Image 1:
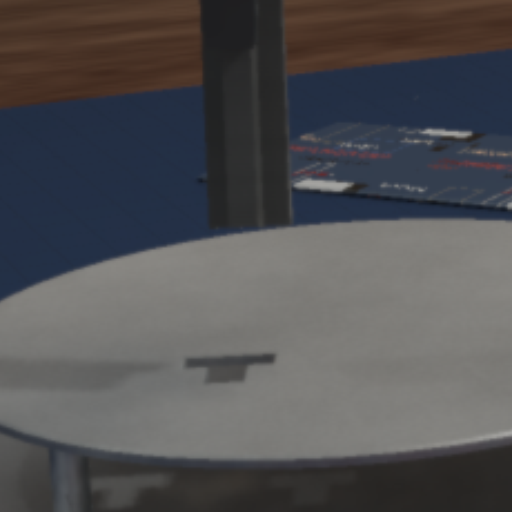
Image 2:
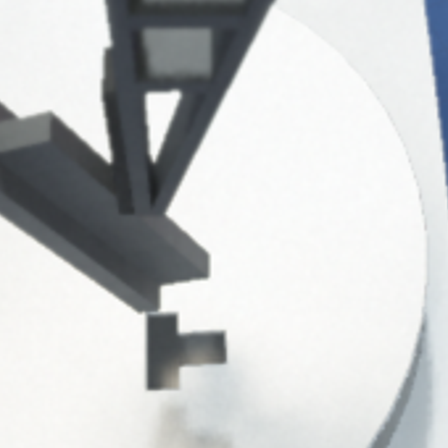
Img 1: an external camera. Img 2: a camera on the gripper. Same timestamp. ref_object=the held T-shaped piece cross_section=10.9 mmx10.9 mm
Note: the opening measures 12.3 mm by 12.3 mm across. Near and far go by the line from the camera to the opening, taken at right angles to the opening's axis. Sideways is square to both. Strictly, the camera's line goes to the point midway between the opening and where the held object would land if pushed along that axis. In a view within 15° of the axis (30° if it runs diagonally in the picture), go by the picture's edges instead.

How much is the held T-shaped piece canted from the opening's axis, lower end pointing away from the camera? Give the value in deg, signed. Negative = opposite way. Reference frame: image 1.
-15
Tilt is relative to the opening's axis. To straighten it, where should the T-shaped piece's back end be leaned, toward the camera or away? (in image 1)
It should be leaned toward the camera.
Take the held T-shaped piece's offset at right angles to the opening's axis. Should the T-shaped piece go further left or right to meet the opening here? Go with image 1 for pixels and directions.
left
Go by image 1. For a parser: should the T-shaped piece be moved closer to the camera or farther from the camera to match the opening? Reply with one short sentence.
It should be moved farther from the camera.
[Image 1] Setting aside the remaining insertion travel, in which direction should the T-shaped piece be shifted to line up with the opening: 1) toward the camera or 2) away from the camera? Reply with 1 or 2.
2
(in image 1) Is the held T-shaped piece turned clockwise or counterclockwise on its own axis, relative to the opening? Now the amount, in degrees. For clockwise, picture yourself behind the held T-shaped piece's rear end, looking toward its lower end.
Clockwise, 1°
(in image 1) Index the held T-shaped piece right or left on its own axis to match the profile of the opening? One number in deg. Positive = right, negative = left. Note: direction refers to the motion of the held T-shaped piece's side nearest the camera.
1
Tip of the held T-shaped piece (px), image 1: (248, 227)
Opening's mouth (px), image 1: (226, 368)
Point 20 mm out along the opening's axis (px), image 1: (216, 227)
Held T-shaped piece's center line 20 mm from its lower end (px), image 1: (242, 80)
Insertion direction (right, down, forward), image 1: [0.01, 0.97, 0.23]
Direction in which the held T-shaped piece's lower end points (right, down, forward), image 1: [0.05, 1.00, -0.02]
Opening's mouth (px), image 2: (185, 349)
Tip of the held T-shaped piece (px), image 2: (174, 272)
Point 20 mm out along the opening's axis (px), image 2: (161, 303)
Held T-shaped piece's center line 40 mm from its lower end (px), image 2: (23, 148)
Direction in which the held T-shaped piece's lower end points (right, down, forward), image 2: [0.41, 0.26, 0.87]
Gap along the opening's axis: 20 mm
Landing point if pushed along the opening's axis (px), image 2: (197, 321)
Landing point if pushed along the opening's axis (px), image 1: (257, 370)
